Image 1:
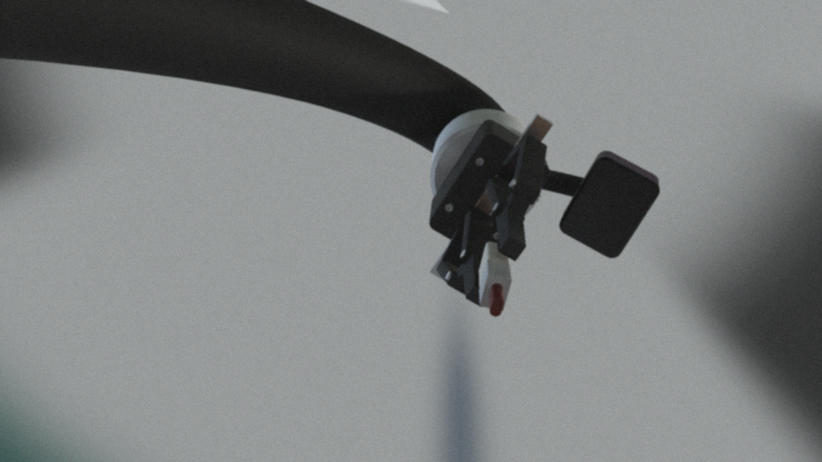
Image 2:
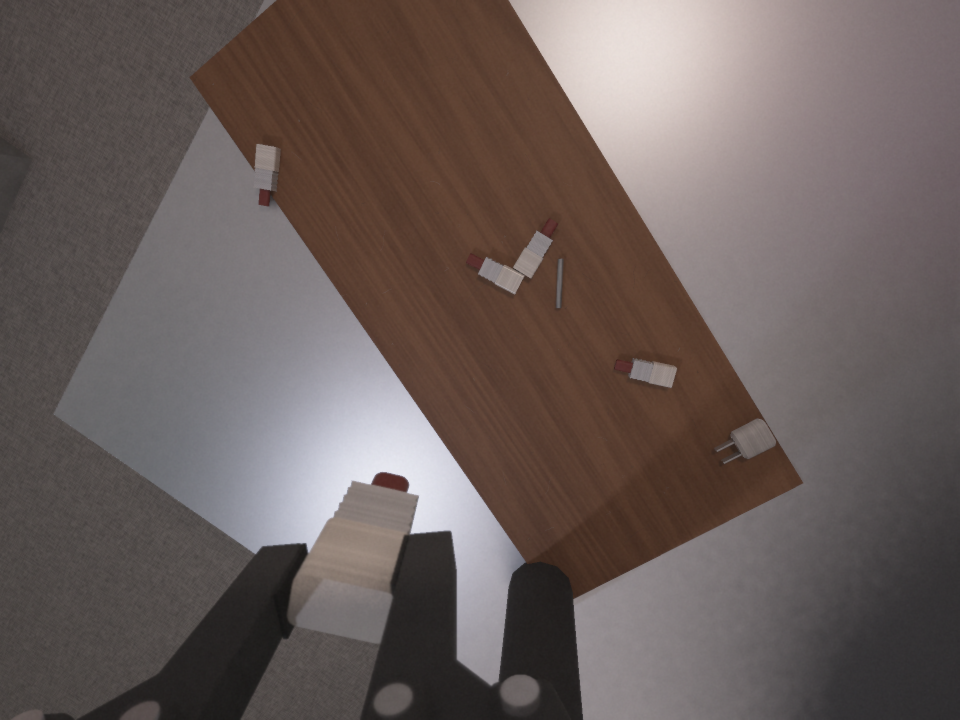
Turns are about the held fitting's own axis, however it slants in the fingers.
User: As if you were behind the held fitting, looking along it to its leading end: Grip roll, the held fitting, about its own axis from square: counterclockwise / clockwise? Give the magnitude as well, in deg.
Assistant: clockwise, 19°
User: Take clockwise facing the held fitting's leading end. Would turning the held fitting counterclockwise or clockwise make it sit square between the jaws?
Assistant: clockwise
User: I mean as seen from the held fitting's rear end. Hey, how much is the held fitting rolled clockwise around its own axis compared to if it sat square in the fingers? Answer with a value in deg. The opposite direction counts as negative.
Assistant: 19
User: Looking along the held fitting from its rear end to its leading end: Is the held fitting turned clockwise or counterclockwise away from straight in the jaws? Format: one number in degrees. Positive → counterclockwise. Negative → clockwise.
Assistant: -19
